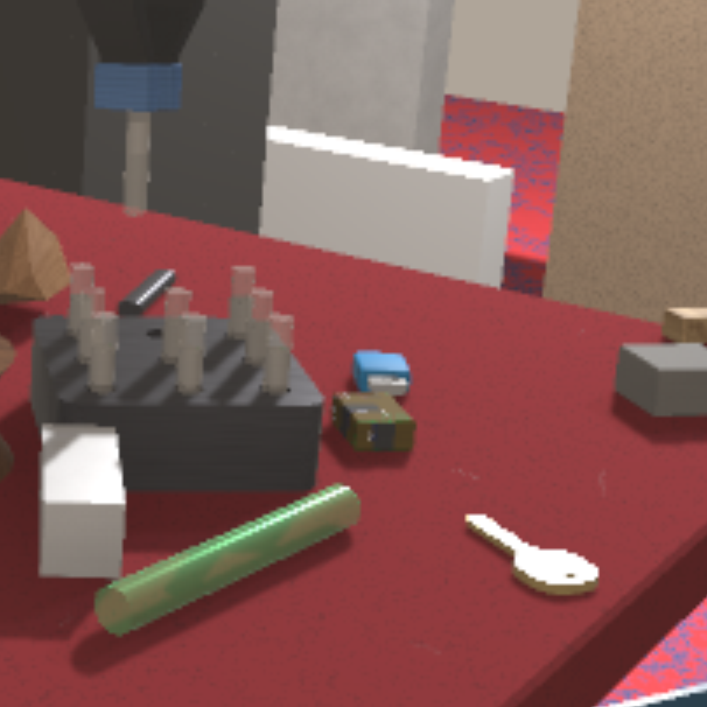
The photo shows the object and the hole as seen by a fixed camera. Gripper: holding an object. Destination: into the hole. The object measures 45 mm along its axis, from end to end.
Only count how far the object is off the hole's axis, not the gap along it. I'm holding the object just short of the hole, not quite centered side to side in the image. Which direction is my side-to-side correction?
Rightward.
